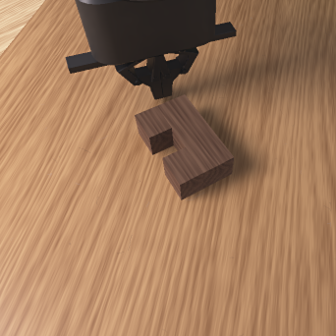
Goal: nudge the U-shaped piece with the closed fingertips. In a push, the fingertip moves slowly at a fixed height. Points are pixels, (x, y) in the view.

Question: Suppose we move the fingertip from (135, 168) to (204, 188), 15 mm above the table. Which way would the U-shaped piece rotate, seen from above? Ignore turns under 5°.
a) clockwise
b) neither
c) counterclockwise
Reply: c
